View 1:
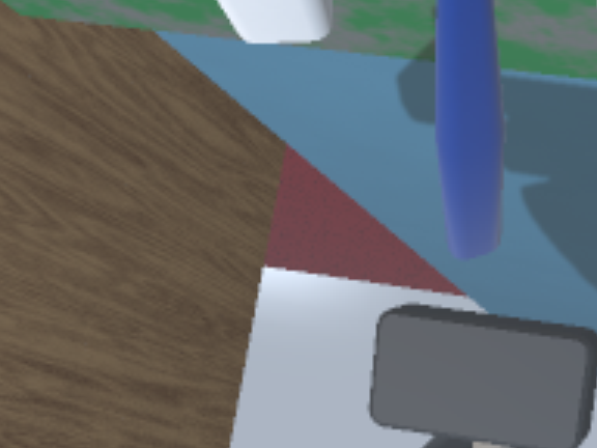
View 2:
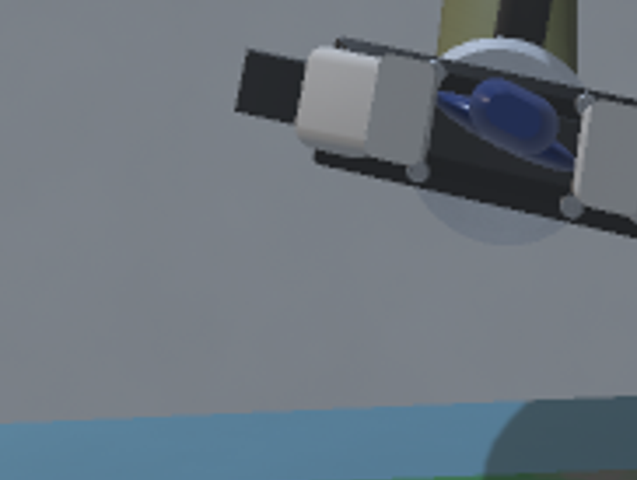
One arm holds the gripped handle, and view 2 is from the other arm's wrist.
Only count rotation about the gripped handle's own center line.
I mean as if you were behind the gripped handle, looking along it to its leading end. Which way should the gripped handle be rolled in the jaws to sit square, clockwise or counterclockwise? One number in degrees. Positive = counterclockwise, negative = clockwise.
-14

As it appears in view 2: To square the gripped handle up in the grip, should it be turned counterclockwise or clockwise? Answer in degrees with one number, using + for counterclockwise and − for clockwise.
14
